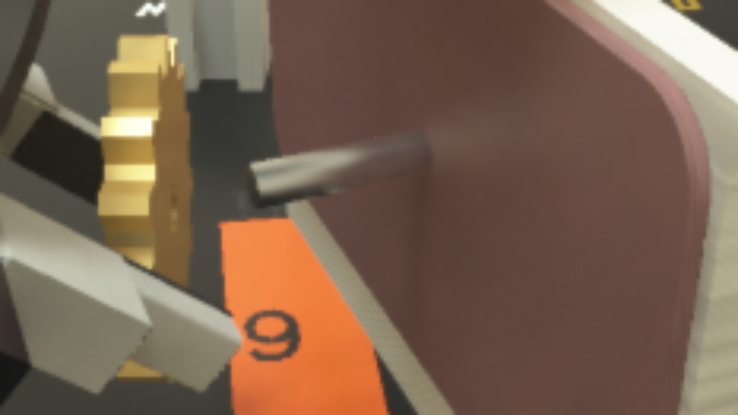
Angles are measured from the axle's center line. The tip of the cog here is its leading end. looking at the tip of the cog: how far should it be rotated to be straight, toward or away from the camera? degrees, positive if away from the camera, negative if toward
+17°

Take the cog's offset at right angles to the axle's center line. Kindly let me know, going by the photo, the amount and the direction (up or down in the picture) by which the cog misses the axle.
Down, 1 mm

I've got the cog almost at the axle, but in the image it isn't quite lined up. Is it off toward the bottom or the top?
bottom

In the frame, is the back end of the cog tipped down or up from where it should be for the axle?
up

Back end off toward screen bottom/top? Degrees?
Toward screen top, 12°

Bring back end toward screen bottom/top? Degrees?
Toward screen bottom, 12°
